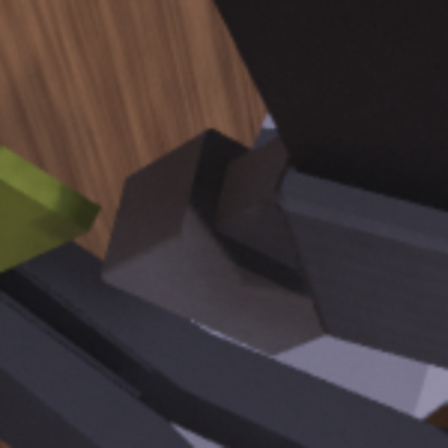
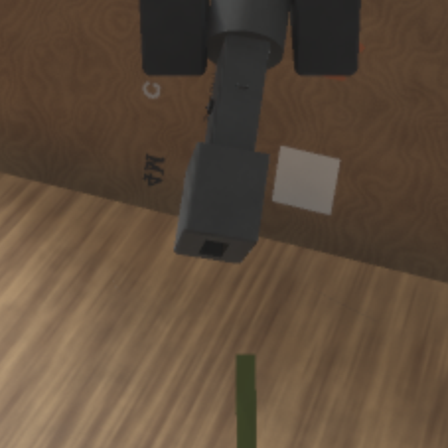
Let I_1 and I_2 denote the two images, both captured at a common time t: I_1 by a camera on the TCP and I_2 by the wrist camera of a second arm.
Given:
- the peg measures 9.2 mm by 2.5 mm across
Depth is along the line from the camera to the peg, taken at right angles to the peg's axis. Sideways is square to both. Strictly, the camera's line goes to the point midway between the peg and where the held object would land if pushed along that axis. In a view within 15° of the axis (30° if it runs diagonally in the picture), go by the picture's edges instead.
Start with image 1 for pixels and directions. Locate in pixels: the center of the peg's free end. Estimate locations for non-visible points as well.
[46, 189]
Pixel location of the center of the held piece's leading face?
[201, 269]
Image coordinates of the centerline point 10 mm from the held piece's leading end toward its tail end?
[277, 232]
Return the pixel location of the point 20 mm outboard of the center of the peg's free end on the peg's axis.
[156, 131]
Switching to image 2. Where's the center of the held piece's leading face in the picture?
[213, 248]
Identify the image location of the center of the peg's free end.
[246, 360]
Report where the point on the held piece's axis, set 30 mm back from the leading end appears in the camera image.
[247, 24]
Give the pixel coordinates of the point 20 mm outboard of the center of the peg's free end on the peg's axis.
[245, 210]
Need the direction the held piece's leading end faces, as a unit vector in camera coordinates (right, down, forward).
[-0.13, 0.96, -0.25]
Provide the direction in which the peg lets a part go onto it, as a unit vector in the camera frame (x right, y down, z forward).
[0.01, 0.96, -0.28]
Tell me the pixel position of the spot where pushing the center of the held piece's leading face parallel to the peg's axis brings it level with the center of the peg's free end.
[213, 348]
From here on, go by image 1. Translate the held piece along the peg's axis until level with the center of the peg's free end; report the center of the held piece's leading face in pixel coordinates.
[131, 293]
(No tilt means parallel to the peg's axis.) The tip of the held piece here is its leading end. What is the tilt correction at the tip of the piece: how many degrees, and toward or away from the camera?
8° away from the camera
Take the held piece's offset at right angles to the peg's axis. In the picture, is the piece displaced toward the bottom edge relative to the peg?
Yes
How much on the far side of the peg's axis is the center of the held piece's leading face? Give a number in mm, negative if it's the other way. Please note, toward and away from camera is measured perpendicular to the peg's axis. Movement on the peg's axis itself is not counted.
+2.7
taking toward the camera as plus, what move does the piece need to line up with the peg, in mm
+2.7 mm
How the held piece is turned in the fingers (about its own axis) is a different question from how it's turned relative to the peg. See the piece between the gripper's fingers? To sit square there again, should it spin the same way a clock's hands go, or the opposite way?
It should spin the same way as a clock's hands, by 8°.
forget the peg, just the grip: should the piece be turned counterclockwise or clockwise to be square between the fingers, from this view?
clockwise
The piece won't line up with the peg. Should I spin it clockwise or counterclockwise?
Spin it 8° clockwise.
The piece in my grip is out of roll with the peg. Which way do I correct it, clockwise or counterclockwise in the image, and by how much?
Clockwise, by 8°.
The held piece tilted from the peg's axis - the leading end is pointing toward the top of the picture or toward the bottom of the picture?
Down
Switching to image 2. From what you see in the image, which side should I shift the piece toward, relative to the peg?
The right
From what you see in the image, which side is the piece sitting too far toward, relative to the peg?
The left
